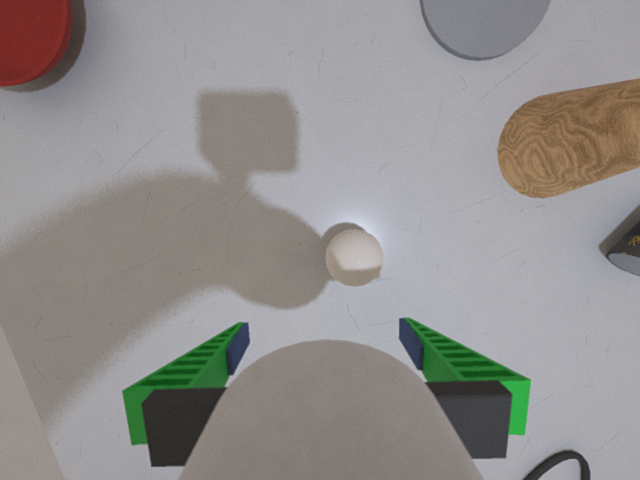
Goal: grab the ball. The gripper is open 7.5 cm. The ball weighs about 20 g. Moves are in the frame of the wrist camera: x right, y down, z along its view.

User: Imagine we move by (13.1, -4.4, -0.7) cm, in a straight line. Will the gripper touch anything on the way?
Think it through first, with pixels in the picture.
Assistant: Path of the gripper's tip: (323, 330) to (601, 243)
Height above the table: 7.1 cm to 7.1 cm
Nothing is in the way.
Answer: No.

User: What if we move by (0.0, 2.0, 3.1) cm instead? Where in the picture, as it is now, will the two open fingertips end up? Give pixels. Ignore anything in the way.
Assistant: (264, 343) and (381, 340)

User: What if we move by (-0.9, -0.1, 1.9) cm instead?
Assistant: (244, 316) and (371, 313)
